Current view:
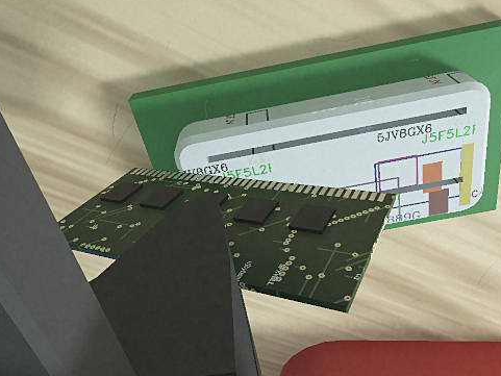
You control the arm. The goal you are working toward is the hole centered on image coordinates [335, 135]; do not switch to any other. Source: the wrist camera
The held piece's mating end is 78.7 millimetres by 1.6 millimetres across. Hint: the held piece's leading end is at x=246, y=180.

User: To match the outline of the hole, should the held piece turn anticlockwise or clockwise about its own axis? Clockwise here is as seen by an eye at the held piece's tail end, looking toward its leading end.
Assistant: Anticlockwise
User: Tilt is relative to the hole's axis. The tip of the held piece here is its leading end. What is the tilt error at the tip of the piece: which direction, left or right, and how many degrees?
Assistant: Right, 28°
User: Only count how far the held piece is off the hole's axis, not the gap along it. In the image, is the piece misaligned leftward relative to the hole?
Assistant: Yes
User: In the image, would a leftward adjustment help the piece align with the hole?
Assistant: No
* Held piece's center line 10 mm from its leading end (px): x=227, y=200
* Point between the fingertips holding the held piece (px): x=208, y=227
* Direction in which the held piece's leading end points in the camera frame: [0.43, -0.51, 0.75]
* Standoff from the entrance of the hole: 0.019 m
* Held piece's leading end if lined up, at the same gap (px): x=347, y=164
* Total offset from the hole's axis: 0.027 m
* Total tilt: 29 deg
